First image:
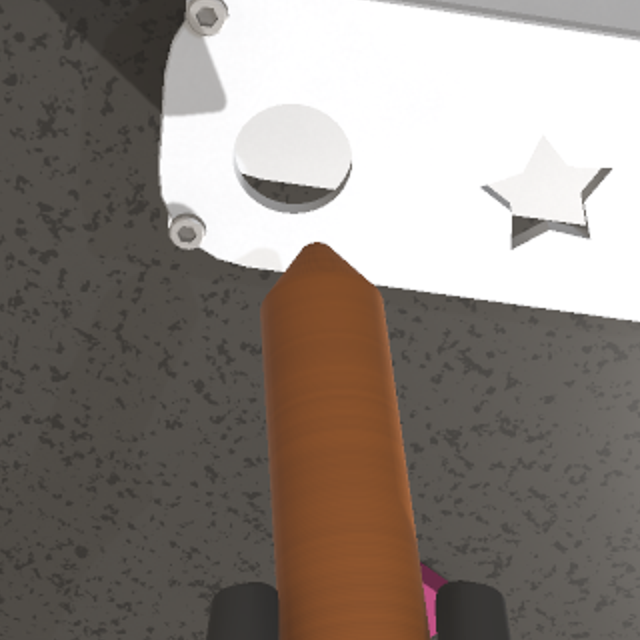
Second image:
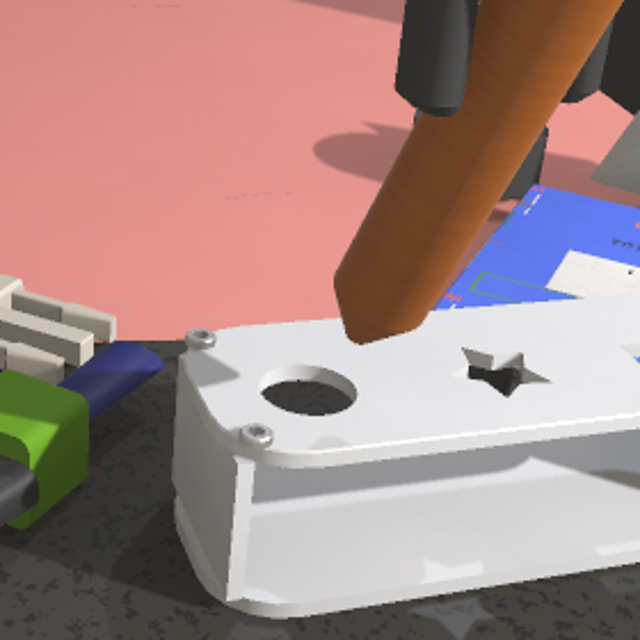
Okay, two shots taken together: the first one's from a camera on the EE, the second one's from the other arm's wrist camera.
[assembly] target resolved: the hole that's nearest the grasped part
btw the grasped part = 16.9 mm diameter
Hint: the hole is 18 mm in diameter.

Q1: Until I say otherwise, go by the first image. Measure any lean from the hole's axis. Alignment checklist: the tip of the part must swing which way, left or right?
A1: right
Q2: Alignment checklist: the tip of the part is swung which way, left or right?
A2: left
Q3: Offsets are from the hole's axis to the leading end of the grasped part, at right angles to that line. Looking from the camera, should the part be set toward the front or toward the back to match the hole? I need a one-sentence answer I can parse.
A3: It should be set toward the front.
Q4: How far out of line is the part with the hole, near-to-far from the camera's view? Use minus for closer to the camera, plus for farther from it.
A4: +7.2 mm
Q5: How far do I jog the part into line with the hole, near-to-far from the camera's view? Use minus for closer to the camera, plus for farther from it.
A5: -7.2 mm
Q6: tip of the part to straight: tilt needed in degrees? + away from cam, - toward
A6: +21°
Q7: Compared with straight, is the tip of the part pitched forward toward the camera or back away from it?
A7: The tip is pitched forward toward the camera.
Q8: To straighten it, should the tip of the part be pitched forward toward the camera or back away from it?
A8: The tip should be pitched back away from the camera.
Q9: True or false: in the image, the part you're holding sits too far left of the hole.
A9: False
